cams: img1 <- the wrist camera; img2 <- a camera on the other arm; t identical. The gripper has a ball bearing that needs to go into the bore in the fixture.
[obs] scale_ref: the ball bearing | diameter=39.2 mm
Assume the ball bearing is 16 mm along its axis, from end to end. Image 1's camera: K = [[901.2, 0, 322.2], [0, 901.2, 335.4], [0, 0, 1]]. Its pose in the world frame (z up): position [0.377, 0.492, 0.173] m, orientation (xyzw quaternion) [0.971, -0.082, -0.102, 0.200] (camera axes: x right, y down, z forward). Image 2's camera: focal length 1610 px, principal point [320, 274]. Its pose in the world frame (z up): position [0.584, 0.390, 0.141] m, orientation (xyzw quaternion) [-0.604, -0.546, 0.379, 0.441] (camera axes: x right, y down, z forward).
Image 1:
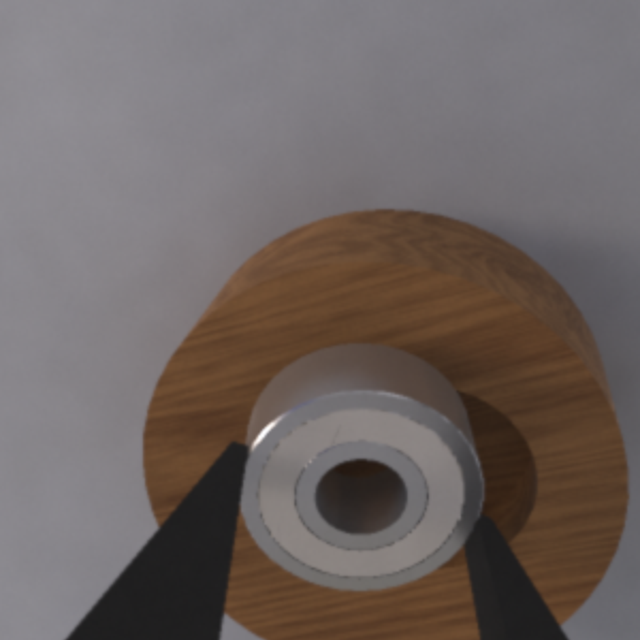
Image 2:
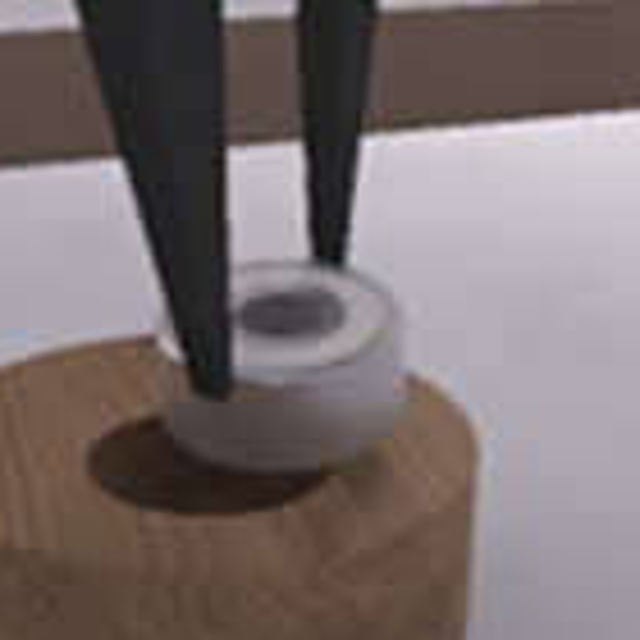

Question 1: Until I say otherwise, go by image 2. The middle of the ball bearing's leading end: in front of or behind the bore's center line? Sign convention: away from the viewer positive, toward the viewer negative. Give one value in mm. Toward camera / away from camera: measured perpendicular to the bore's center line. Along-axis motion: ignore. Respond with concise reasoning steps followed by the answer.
Image 2: leading end at [283, 401], bore at [210, 458]
Image 1: leading end at [358, 442], bore at [427, 481]
Let g be the gap along the axis, d the offset away from image 2's camera, and s the offset to the right in image 2
s ≈ 11.5 mm
In image 2 it looks 9.1 mm out along the axis: 0.9 g + 0.43 d - 0.01 s = 9.1
In image 1 it looks -12.8 mm across the axis (right is positive): -0.99 d - 0.17 s = -12.8
Solving: g = 5.0 mm, d = 11.0 mm
So: 11.0
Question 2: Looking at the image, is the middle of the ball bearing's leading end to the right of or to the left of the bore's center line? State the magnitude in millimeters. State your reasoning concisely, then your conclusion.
Leading end at [283, 401], bore at [210, 458]
Gap along the axis ≈ 5.0 mm
Pushed straight in, it lands at [282, 429]
Its miss has a component of 71.5 px to the right
Scale that way ≈ 6.24 px/mm
Offset = 71.5 / 6.24 = 11.5 mm
So: 11.5 mm right
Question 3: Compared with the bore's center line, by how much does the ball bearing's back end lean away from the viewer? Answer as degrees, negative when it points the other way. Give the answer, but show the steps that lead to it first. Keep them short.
If it were straight, the ball bearing would be seen about 67° from end-on
It's seen about 58° from end-on
Its back end leans 67 - 58 = 9° toward the viewer, so its leading end points away from the viewer
So: -9
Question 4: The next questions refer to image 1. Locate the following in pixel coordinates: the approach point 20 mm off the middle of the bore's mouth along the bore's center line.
[420, 548]
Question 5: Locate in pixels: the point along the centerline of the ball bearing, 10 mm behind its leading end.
[360, 475]
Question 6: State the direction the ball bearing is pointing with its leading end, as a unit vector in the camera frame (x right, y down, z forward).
[0.01, -0.44, 0.90]
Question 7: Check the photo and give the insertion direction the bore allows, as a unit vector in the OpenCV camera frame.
[0.17, -0.41, 0.90]
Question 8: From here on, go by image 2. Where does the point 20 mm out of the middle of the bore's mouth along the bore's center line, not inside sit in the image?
[211, 339]
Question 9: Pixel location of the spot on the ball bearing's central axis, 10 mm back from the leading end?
[281, 348]
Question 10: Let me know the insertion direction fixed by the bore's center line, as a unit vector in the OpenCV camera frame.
[-0.02, 0.95, 0.32]
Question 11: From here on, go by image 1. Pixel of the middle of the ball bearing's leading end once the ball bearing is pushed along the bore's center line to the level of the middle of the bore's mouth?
[362, 428]
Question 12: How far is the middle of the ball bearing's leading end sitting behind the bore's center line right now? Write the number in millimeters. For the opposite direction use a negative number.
-8.5
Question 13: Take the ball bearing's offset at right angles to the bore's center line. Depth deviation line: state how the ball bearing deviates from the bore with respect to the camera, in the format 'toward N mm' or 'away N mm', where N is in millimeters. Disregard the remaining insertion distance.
toward 8.5 mm
